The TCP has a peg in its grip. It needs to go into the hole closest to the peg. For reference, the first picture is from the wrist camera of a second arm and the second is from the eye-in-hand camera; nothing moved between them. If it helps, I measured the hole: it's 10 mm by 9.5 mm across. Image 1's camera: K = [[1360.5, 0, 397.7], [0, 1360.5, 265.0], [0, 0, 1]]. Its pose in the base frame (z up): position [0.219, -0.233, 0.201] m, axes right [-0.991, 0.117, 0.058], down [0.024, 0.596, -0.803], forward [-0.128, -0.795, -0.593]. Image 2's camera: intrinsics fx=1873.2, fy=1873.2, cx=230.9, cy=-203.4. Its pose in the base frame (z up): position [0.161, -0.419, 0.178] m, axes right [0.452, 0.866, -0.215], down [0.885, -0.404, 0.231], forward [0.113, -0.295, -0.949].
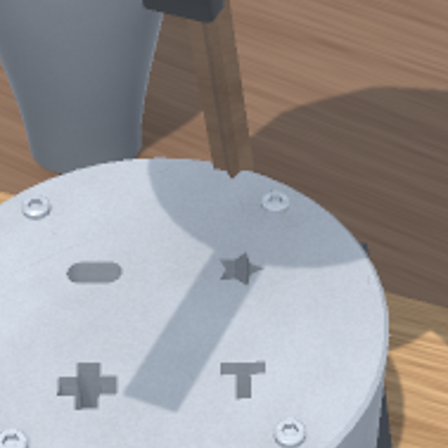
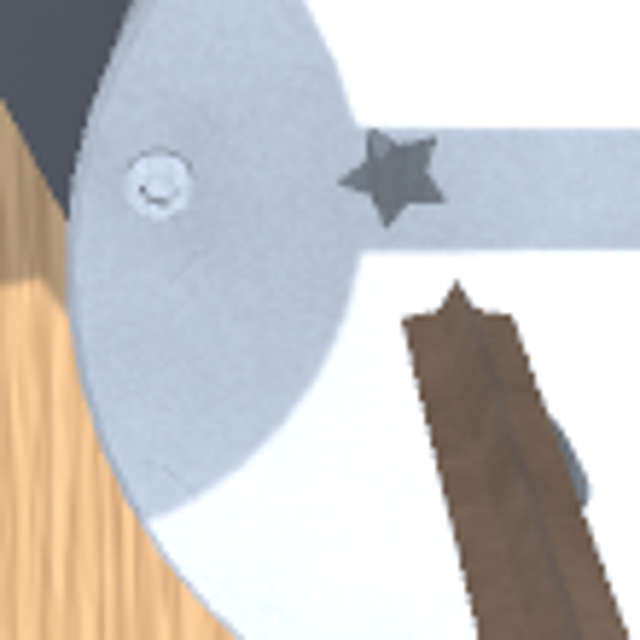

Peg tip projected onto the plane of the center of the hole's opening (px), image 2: (428, 168)
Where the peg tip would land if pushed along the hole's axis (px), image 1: (236, 279)
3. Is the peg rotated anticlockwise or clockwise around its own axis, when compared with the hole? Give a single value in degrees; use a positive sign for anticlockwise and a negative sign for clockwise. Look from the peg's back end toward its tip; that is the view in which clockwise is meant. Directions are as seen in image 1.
-26
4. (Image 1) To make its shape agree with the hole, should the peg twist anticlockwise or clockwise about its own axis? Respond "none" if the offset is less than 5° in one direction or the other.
Anticlockwise
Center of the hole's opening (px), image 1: (239, 269)
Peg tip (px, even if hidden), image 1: (234, 166)
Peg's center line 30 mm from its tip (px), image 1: (216, 48)
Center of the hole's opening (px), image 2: (394, 175)
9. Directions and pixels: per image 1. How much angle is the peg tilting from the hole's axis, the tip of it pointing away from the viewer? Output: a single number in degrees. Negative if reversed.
2
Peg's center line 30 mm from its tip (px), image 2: (536, 601)
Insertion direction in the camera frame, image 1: [-0.08, 0.67, 0.73]
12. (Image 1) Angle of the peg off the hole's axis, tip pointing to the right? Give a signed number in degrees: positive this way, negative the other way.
6
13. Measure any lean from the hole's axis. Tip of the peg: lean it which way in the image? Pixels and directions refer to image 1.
Left
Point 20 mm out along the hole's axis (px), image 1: (238, 203)
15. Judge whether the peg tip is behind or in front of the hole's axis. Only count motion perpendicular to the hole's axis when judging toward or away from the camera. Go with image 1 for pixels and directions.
In front
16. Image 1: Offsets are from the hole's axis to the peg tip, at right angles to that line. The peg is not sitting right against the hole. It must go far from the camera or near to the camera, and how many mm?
Far from the camera, by 2.9 mm.
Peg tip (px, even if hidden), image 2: (455, 329)
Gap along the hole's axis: 33.2 mm
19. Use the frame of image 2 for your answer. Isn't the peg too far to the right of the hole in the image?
Yes
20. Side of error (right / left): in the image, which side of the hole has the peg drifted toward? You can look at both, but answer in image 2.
Right
